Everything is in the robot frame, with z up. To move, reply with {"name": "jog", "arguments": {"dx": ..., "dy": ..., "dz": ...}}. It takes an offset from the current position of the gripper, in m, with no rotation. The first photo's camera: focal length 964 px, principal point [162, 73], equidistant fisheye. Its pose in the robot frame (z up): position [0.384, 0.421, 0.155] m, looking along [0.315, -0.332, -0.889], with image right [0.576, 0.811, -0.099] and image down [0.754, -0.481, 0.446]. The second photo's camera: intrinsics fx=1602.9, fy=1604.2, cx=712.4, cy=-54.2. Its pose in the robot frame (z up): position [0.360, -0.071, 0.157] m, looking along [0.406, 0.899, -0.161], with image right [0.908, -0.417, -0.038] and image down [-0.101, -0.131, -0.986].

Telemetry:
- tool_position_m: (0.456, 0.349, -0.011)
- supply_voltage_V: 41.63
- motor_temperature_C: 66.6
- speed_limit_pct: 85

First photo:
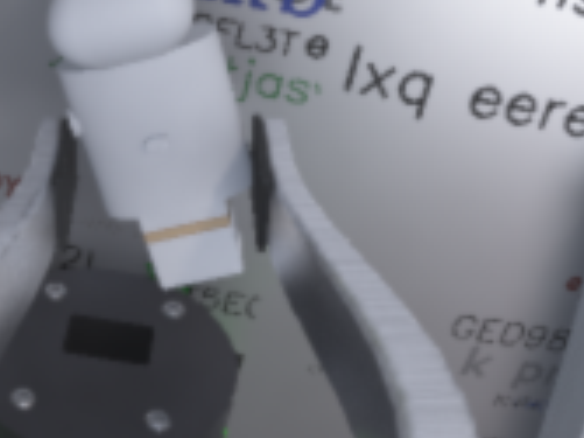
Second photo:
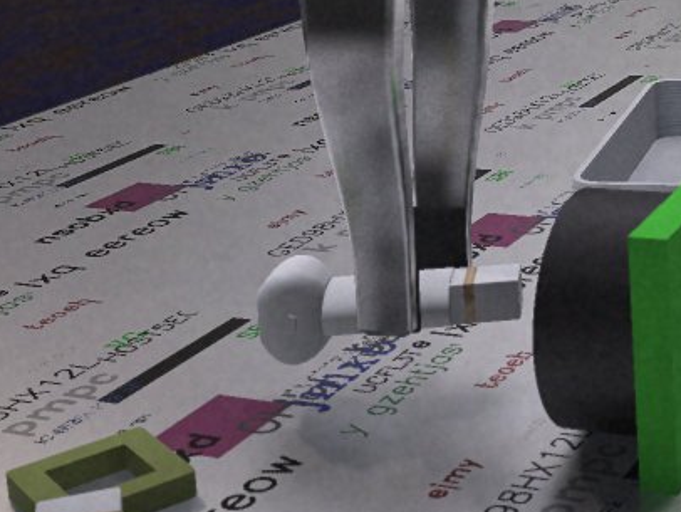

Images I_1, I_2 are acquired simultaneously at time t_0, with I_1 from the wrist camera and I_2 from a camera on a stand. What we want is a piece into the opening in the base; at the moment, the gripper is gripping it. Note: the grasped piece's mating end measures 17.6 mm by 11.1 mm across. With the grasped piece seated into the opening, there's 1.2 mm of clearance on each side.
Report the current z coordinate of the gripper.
-0.011
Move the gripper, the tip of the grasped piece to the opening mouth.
{"name": "jog", "arguments": {"dx": 0.007, "dy": -0.031, "dz": 0.000}}
